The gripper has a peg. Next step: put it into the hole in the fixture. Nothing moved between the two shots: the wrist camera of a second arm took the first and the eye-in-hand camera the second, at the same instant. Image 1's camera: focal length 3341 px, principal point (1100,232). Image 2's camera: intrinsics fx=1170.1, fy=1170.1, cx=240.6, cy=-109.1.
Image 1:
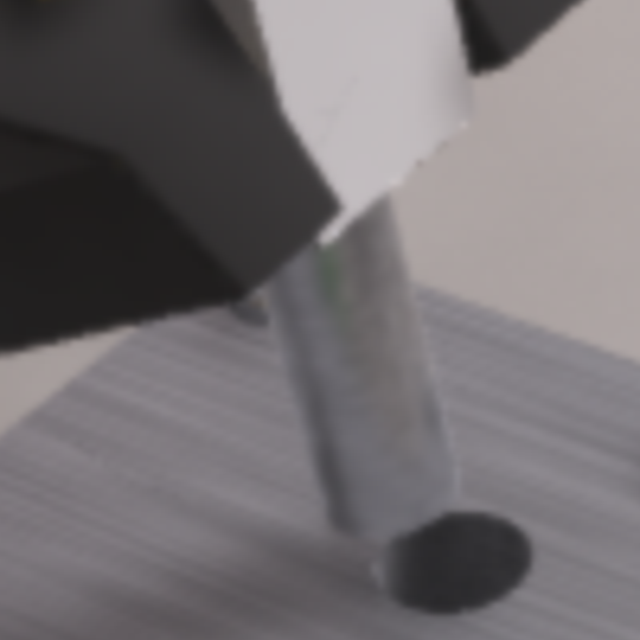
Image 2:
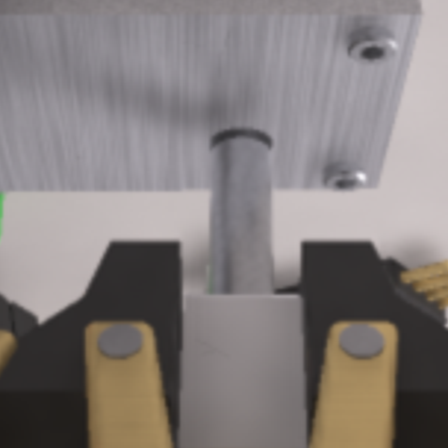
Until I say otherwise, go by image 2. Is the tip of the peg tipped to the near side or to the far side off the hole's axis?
far side
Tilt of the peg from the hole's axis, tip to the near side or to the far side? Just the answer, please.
far side
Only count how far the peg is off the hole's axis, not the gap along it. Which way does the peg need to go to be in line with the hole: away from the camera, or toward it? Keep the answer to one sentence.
It needs to go away from the camera.
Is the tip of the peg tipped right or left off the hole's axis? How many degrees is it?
right, 1.4°
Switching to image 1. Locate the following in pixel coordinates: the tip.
(392,493)
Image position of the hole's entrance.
(454,561)
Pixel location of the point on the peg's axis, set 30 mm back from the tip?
(274,50)
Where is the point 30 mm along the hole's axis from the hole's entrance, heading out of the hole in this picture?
(394,131)
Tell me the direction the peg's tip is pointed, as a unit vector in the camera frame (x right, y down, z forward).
[0.09, 0.82, 0.57]
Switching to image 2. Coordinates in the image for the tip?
(241,154)
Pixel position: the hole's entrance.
(240,144)
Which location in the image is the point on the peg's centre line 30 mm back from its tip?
(241,377)
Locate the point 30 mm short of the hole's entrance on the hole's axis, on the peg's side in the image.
(246,366)
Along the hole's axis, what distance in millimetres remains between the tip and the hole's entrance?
3.7 mm
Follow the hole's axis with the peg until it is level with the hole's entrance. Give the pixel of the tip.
(240,130)
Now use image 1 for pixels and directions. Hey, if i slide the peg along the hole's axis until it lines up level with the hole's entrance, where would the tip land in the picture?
(399,541)
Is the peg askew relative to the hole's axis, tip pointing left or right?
right
